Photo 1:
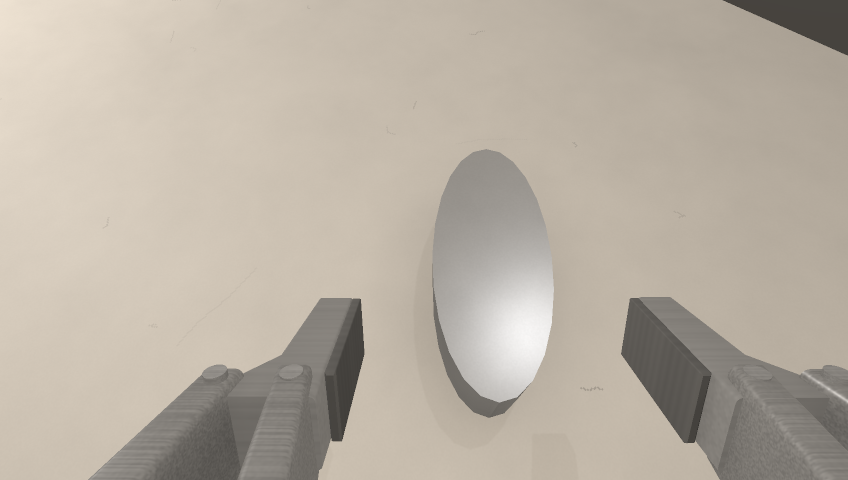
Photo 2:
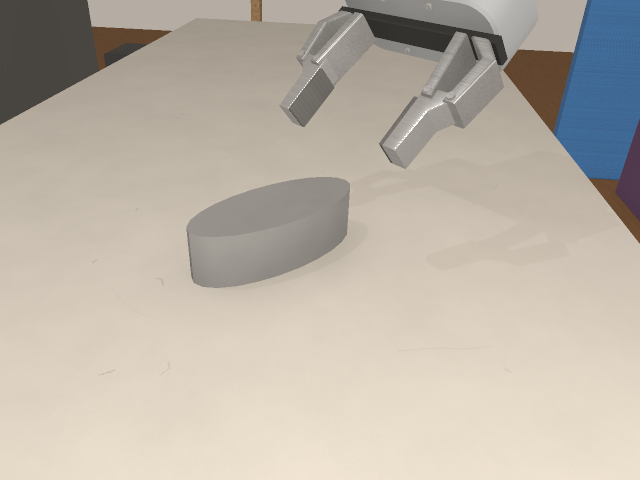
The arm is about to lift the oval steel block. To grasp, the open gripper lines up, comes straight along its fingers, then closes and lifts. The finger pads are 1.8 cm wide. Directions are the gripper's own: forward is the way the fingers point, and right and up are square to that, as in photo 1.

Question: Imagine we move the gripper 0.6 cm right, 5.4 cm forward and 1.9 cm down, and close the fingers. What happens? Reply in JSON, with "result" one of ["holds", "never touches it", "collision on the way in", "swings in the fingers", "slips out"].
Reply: {"result": "holds"}
